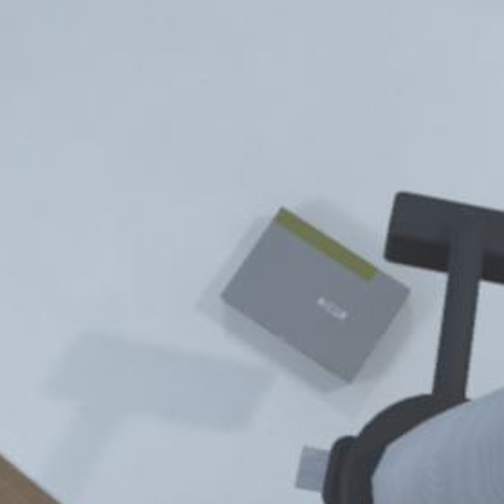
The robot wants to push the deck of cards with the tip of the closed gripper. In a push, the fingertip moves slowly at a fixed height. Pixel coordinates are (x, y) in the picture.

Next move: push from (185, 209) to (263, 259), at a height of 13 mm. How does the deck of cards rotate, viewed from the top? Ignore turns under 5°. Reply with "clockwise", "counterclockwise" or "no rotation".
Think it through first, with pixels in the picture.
In the picture, it goes mostly right.
The center of mass is at (315, 295).
The push's line passes through the center of mass.
Pushing right, through the center of mass, slides it with almost no turn.
Answer: no rotation
